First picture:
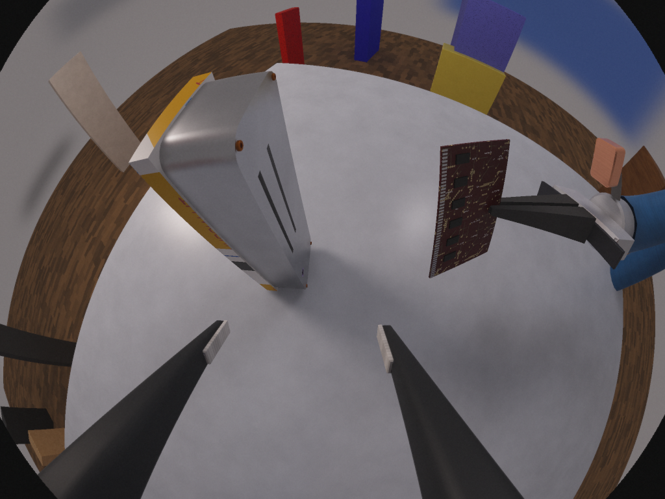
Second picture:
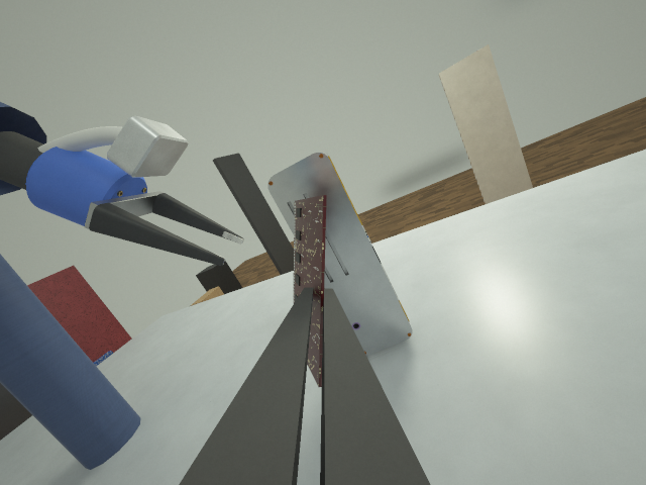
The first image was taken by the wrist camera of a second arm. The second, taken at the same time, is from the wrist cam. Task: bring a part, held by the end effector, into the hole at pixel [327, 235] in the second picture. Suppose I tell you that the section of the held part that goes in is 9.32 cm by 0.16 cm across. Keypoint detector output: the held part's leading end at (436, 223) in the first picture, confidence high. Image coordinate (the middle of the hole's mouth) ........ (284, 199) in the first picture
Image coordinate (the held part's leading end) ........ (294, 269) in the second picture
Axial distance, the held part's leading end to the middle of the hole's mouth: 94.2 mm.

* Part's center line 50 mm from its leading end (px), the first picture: (489, 205)
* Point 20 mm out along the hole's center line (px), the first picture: (314, 199)
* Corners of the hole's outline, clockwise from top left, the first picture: (268, 143), (296, 229), (295, 233), (266, 148)
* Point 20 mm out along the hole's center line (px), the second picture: (326, 241)
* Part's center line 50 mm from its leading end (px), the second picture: (315, 288)
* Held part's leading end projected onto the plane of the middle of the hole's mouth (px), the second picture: (306, 235)
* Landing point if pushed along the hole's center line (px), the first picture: (276, 215)
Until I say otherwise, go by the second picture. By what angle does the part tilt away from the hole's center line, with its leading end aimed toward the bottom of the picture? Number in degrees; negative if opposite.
10
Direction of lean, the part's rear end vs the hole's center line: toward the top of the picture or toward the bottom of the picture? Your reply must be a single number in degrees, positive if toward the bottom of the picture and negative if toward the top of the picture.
-10
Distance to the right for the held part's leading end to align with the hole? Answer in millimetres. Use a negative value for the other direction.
21.2
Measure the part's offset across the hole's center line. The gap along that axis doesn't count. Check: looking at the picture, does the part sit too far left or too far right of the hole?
Too far left
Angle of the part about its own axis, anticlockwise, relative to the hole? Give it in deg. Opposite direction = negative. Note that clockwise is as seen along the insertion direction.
-30
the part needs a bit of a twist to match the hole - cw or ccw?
ccw
